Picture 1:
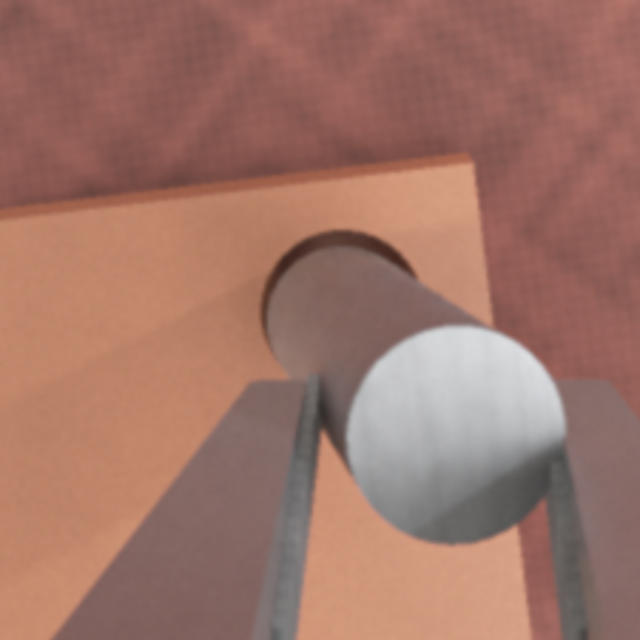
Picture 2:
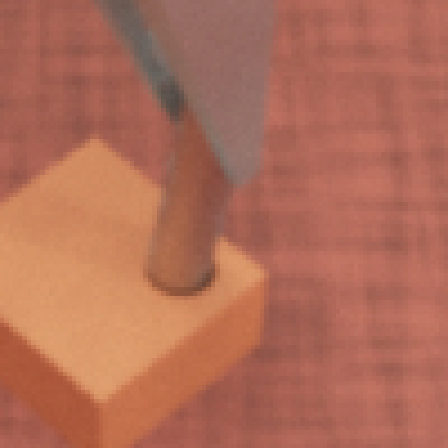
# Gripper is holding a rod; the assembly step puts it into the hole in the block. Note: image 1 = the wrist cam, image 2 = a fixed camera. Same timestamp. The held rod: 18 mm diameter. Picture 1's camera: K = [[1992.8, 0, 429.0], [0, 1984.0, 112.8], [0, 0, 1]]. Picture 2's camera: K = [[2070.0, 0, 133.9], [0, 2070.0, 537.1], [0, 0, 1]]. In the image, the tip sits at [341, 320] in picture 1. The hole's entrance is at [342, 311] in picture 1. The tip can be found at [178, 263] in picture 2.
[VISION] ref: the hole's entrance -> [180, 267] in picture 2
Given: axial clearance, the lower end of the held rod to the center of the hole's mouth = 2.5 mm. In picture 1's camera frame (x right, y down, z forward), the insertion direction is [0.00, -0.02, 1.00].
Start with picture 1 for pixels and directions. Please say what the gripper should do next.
Swing the rod's rear end 9 degrees to the left, pivoting on its tip. Shift the rod 0.8 mm toward the top of the picture. Then push it straight in.
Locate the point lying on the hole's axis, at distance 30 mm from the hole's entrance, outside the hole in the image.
[330, 345]
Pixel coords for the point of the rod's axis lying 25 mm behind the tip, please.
[369, 348]
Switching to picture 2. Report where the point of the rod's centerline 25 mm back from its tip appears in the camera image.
[191, 213]
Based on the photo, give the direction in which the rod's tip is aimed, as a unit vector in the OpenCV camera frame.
[-0.12, 0.41, 0.90]
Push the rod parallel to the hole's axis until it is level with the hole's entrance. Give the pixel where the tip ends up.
[178, 269]
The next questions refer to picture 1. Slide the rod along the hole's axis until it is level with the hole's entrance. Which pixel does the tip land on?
[342, 318]
